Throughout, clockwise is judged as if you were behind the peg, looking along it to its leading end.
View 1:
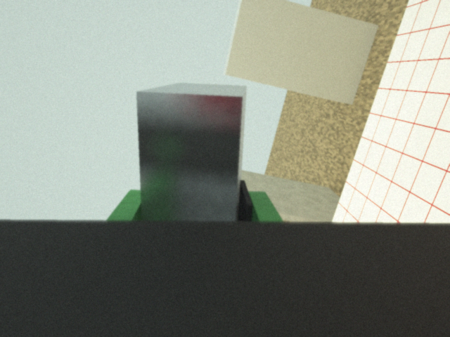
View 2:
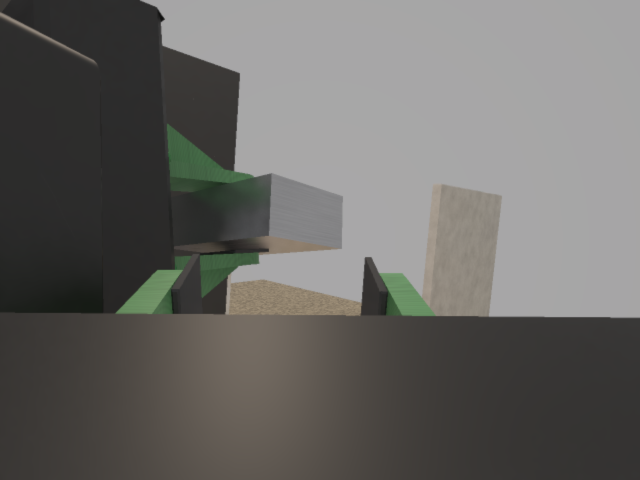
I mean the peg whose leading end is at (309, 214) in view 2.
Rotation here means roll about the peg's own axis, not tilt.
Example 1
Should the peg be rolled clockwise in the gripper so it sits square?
yes
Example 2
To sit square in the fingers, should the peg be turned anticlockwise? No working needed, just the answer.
no
